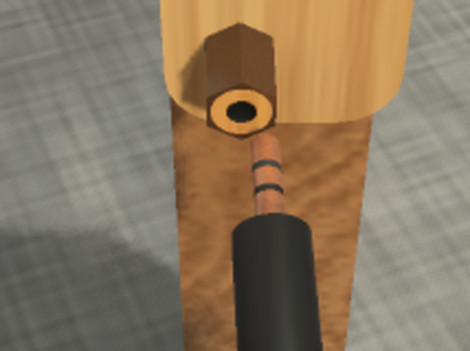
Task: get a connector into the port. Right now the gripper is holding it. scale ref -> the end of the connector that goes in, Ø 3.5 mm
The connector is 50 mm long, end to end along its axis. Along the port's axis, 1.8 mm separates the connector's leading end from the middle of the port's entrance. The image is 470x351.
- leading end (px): (264, 140)
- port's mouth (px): (241, 112)
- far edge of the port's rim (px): (242, 123)
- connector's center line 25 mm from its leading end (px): (277, 319)
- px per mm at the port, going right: 8.3
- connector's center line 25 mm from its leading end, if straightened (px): (272, 305)
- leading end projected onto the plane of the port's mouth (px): (264, 130)
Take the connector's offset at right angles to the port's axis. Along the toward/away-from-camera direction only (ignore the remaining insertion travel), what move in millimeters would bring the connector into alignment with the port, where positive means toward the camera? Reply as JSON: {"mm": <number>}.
{"mm": 3.2}
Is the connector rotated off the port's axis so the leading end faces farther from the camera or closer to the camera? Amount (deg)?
closer, 6°
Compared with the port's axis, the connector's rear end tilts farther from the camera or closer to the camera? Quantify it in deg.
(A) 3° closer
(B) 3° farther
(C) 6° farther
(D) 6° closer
C
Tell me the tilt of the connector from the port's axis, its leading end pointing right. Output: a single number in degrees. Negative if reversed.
-1
